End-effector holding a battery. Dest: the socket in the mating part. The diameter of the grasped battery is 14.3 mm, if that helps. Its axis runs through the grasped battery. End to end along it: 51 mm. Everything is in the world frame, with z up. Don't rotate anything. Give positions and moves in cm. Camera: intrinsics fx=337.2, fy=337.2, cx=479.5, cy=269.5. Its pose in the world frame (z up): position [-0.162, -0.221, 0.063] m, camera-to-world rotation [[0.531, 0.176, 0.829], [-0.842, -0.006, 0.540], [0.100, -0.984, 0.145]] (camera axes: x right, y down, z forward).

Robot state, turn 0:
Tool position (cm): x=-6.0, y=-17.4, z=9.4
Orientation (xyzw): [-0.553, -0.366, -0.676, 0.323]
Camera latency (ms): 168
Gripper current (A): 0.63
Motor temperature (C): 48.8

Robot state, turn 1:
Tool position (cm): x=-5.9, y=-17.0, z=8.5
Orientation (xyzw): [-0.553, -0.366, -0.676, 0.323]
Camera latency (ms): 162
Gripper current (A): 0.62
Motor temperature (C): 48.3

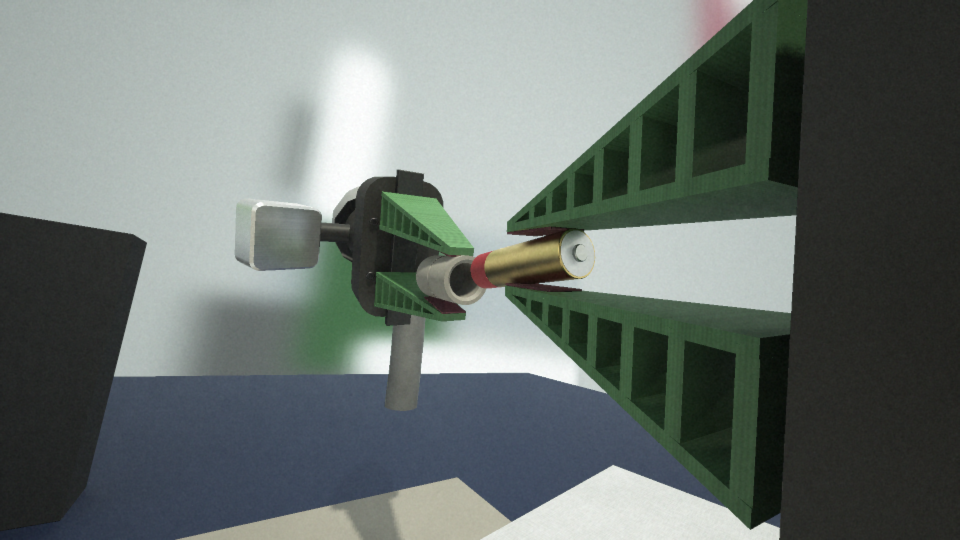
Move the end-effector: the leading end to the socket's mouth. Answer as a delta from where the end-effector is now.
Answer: x=0.4, y=1.1, z=-0.4
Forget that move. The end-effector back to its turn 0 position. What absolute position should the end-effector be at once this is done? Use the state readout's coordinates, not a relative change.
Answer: x=-6.0, y=-17.4, z=9.4
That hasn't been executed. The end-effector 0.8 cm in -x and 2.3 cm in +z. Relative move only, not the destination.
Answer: x=-0.8, y=0.0, z=2.3
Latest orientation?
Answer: [-0.553, -0.366, -0.676, 0.323]
